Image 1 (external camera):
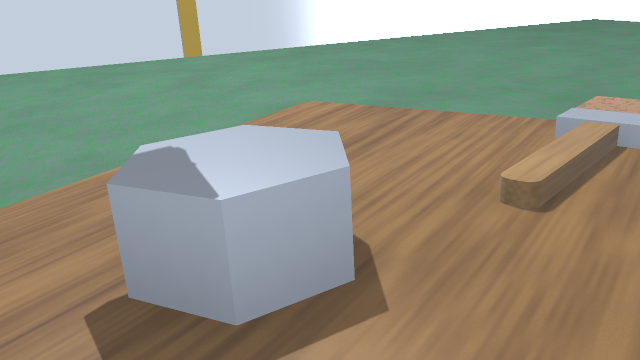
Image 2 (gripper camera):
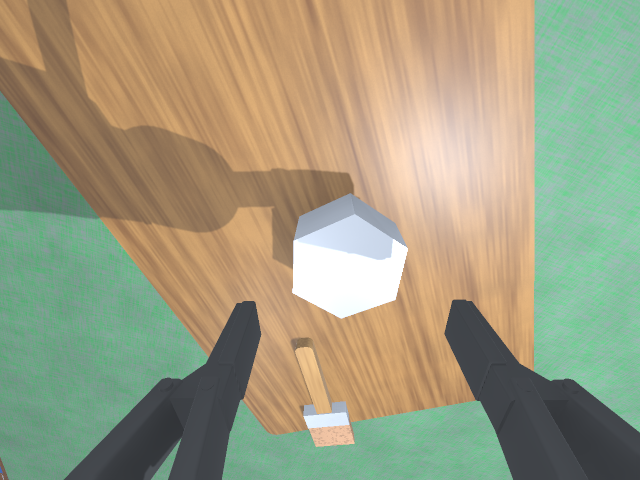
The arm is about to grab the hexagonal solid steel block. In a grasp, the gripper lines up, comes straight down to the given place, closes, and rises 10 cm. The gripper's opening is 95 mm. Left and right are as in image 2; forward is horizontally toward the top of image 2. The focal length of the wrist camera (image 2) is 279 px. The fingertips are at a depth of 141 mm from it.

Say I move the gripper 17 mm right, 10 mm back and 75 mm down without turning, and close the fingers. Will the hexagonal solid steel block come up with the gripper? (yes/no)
no

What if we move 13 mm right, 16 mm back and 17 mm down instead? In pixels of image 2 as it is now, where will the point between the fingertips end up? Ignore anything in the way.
[370, 317]

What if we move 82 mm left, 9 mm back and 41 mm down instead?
[221, 281]
